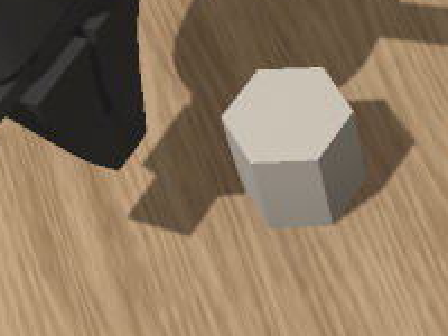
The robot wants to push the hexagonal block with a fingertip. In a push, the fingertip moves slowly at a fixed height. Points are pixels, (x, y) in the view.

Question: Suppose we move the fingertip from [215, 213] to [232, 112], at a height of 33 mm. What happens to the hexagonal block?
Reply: It slides, and turns clockwise by about 25° (seen from above).

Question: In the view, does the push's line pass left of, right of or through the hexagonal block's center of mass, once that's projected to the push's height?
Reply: Left of it
